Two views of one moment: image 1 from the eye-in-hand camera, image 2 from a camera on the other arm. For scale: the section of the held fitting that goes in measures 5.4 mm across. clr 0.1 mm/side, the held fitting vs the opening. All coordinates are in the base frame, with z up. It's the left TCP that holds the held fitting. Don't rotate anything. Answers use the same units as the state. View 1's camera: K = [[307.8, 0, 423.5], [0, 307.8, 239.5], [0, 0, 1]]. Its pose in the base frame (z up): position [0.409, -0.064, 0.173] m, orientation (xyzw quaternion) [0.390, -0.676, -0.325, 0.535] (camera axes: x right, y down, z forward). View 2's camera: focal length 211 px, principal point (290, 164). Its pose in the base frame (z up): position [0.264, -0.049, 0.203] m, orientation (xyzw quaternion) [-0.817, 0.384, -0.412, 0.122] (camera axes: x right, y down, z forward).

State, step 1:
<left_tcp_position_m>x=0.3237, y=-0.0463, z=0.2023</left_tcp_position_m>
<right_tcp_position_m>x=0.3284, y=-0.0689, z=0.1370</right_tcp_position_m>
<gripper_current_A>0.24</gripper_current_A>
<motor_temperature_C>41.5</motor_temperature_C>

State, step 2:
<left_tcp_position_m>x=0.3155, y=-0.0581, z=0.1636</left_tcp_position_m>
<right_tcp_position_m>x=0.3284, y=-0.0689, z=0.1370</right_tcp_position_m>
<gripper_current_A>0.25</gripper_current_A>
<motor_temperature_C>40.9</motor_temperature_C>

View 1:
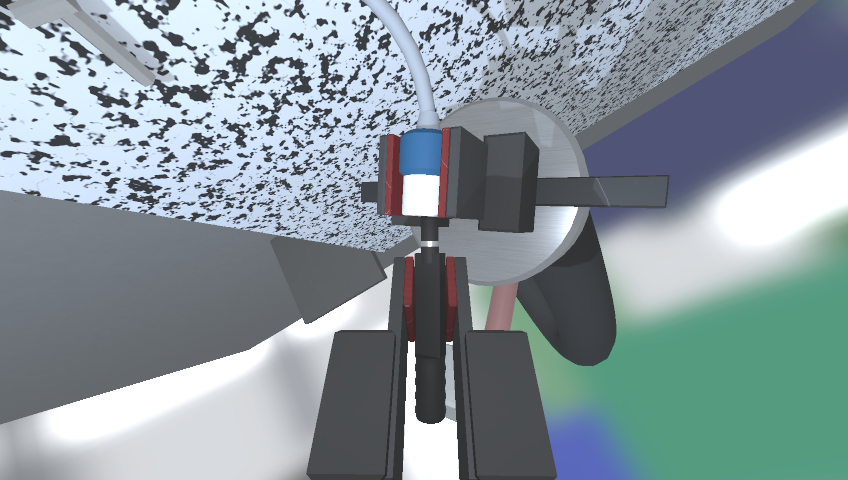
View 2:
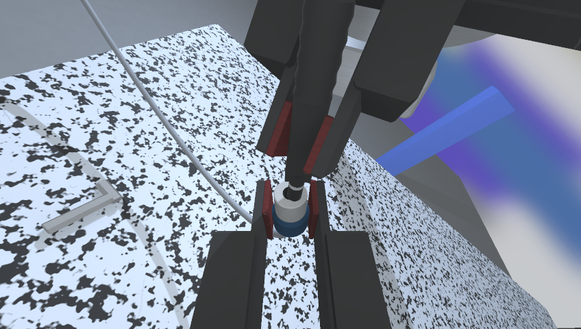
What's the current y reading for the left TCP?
-0.0581 m
